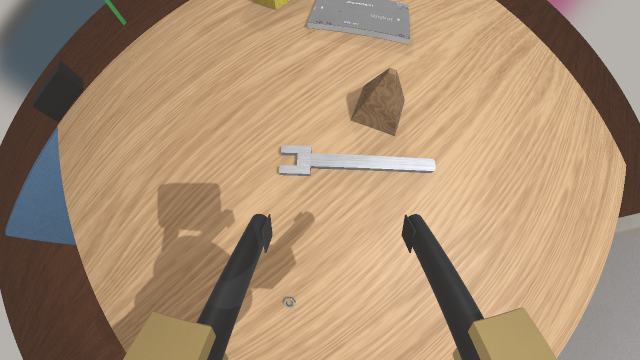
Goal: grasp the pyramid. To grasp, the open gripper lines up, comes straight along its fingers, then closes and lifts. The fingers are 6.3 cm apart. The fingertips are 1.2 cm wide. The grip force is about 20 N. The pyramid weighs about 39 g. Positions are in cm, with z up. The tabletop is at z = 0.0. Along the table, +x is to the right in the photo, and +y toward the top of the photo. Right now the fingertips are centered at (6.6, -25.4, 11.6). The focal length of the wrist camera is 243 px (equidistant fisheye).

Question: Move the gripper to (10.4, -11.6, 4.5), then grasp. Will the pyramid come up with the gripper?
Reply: Yes

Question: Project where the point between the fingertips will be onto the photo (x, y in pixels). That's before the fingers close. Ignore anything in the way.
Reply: (371, 79)

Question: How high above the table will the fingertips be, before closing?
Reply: 4.5 cm

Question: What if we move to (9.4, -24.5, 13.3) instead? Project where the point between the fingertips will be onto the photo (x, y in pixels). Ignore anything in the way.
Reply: (406, 198)

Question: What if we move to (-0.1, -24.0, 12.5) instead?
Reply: (201, 192)
